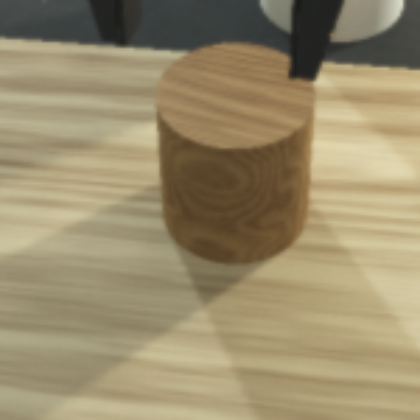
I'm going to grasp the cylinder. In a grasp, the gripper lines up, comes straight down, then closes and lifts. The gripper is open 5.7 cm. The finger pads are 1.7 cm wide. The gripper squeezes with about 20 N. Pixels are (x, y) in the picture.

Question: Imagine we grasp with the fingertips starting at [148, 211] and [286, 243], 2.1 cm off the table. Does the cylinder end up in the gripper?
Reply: No.
